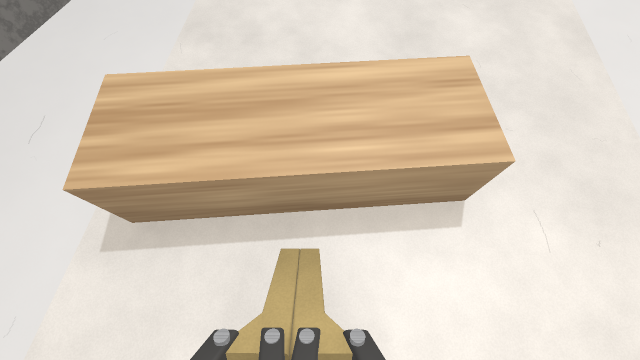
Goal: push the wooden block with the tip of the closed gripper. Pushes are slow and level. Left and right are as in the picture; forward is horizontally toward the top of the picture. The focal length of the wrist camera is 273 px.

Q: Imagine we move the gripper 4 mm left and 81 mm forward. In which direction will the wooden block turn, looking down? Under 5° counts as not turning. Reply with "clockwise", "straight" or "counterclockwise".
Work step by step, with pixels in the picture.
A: The push goes from (300, 267) to (297, 125).
In the picture, it goes mostly up.
The center of mass is at (296, 141). Projected to the push's height, it's at (298, 153).
The push's line passes through the center of mass.
Pushing up, through the center of mass, slides it with almost no turn.
Answer: straight

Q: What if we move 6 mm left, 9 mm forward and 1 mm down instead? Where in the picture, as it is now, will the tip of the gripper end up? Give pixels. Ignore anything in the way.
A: (288, 247)

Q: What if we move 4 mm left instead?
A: (292, 267)
